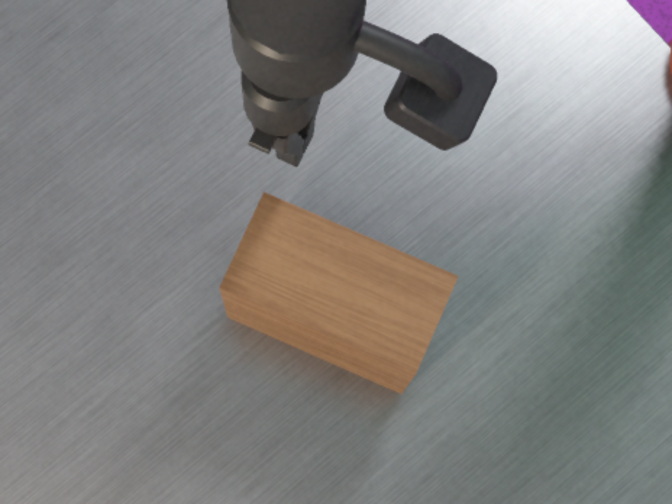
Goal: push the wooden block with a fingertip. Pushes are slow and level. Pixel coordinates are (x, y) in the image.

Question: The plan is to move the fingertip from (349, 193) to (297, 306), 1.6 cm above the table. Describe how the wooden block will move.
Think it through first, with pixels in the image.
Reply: In the image, it goes mostly down.
The center of mass is at (336, 297). Projected to the push's height, it's at (334, 307).
The push's line passes left of the center of mass.
Pushing down, left of the center of mass, turns it counterclockwise.
Answer: It slides, and turns counterclockwise by about 45° (seen from above).
